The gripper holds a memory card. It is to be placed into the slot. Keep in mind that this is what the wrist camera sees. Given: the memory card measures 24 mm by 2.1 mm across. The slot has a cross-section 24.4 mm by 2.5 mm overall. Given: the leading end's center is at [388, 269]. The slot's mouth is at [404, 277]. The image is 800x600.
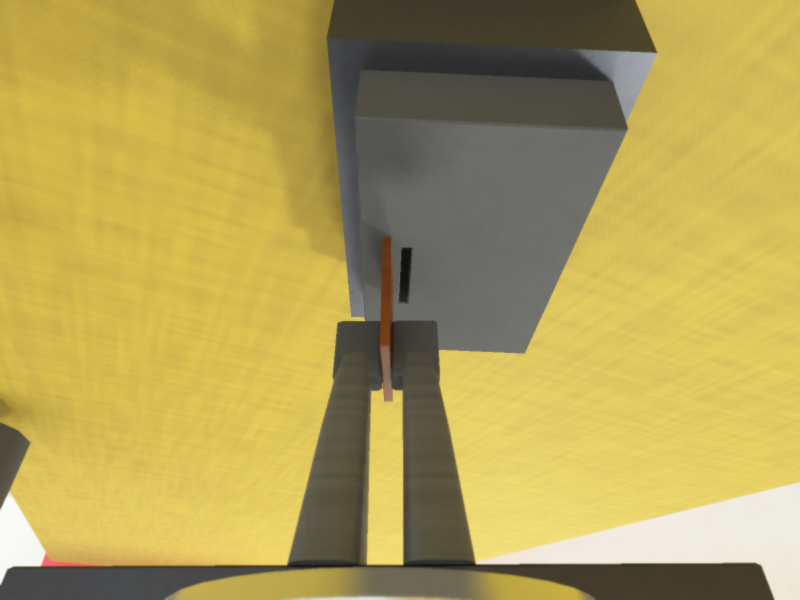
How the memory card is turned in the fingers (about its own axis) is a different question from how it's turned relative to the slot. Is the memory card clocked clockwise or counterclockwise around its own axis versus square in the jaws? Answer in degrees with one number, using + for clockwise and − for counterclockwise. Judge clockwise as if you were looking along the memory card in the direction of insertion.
0
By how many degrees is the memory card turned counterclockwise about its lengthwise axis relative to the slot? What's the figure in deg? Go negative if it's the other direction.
3
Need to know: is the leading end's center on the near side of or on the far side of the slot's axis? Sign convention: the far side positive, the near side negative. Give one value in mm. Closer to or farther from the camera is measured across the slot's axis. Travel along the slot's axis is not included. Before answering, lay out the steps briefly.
Leading end at [388, 269], slot at [404, 277]
Gap along the axis ≈ 1.0 mm
Pushed straight in, it lands at [388, 266]
Its miss has a component of 10.6 px to the near side
Scale that way ≈ 2.29 px/mm
Offset = 10.6 / 2.29 = 4.6 mm
So: -4.6
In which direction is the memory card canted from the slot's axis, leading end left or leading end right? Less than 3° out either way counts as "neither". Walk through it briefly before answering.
Leading end at [388, 269]
30 mm back along its center line: [386, 368]
If it were straight, that would be at [382, 373]
The difference has a component of 4.2 px right
At about 4.4 px/mm, that's 4.2 / 4.4 = 1.0 mm
Its back end leans asin(1.0 / 30) = 2° that way, so its leading end points left
So: neither
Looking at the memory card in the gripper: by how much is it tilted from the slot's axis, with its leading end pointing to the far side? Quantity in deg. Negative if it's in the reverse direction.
4
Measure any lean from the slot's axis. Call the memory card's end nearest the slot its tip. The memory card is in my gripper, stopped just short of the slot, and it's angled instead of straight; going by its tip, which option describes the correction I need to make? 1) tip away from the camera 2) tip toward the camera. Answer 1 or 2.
2
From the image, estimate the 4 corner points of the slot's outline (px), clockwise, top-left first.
[401, 248], [411, 248], [407, 303], [398, 302]
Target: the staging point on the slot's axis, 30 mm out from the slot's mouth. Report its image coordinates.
[401, 379]
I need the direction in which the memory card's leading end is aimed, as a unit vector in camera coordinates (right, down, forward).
[0.00, -0.78, 0.62]
